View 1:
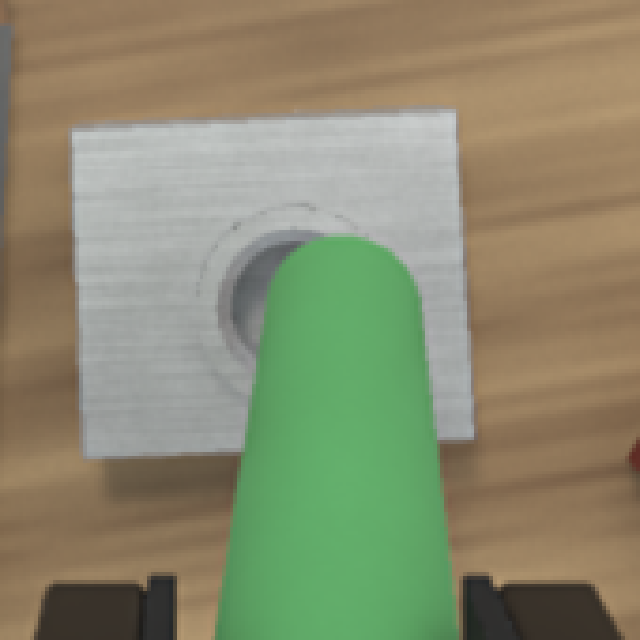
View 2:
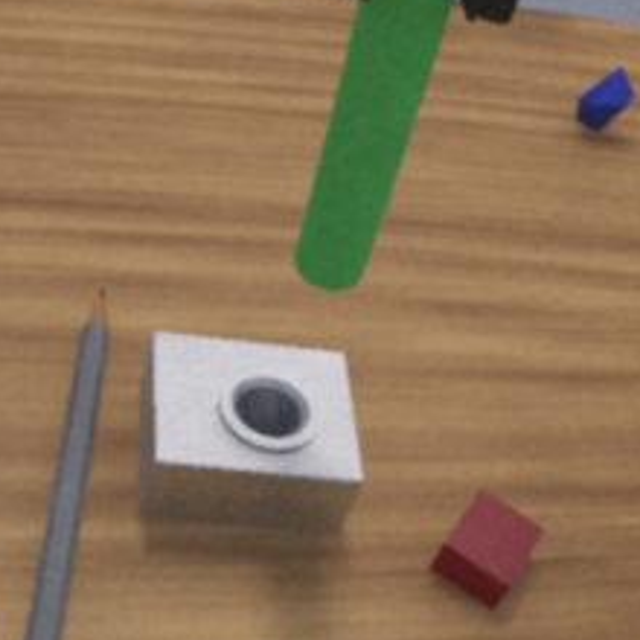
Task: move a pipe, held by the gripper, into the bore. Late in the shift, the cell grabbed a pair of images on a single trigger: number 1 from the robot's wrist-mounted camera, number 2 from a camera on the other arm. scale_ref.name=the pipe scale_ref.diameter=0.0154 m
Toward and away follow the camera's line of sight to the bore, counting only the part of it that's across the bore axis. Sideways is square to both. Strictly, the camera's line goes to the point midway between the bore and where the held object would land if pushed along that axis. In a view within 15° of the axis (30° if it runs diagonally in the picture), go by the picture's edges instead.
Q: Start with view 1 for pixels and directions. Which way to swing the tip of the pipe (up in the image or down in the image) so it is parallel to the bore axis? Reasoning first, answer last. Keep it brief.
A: Tip at (343, 311)
50 mm back along its center line: (338, 535)
If it were straight, that would be at (395, 408)
The difference has a component of 130.0 px down in the image
At about 14.4 px/mm, that's 130.0 / 14.4 = 9.0 mm
Its tail end leans asin(9.0 / 50) = 10° that way, so its tip points up in the image
=> Down
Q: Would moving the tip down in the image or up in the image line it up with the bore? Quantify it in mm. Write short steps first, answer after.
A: Tip at (343, 311), bore at (295, 308)
Gap along the axis ≈ 40.8 mm
Pushed straight in, it lands at (319, 265)
Its miss has a component of 43.1 px up in the image
Scale that way ≈ 8.42 px/mm
Offset = 43.1 / 8.42 = 5.1 mm
=> Down, 5.1 mm
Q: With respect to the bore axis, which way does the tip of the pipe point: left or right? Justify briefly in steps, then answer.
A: Tip at (343, 311)
50 mm back along its center line: (338, 535)
If it were straight, that would be at (395, 408)
The difference has a component of 55.9 px left
At about 14.07 px/mm, that's 55.9 / 14.07 = 4.0 mm
Its tail end leans asin(4.0 / 50) = 5° that way, so its tip points right
=> Right
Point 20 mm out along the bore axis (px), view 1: (304, 332)
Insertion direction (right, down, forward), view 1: [0.00, 0.09, 1.00]
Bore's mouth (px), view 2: (270, 406)
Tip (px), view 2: (329, 262)
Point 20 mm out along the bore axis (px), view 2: (293, 346)
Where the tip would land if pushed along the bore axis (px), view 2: (282, 392)
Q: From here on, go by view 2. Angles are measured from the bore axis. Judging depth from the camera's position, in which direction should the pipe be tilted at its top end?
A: Away from the camera's position
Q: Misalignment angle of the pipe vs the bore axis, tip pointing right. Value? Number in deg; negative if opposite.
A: 1
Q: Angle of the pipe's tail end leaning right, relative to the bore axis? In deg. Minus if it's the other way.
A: -1
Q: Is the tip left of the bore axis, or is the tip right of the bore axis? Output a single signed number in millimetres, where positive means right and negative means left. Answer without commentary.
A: 1.2
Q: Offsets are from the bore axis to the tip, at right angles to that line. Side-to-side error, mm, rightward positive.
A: 1.2 mm
